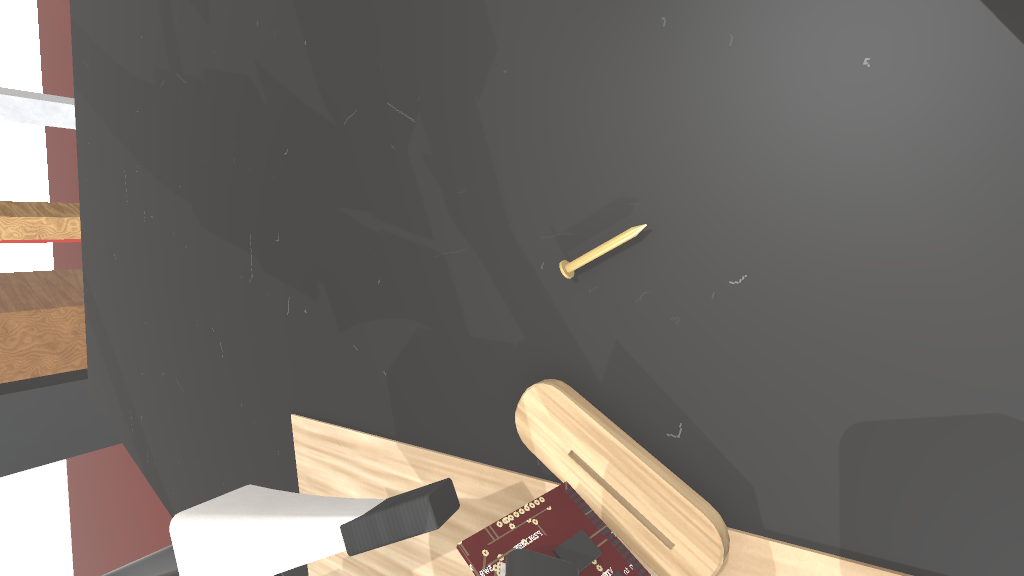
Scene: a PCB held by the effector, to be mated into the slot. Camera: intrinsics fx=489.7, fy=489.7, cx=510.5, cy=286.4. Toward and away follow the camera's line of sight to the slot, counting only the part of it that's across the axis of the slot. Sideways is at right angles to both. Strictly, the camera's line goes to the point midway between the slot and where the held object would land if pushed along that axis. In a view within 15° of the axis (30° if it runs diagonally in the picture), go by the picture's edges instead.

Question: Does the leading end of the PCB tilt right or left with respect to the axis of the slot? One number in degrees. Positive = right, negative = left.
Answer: 6
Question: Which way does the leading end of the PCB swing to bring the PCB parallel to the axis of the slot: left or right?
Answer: left
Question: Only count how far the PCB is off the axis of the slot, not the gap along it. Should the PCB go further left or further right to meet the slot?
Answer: left
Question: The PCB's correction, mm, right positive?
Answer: -6 mm
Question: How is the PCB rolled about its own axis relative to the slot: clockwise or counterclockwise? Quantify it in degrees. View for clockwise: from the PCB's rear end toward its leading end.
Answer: 0 degrees
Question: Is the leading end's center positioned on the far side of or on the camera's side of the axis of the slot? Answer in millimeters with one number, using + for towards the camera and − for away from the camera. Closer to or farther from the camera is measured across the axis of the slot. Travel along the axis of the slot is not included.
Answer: -2
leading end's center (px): (612, 534)
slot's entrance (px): (617, 497)
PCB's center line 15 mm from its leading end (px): (583, 557)
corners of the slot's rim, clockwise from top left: (570, 449), (674, 545), (669, 550), (567, 455)
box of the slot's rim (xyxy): [567, 449, 674, 550]
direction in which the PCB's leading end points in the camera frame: [0.70, -0.07, 0.72]
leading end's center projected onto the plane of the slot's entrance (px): (628, 516)
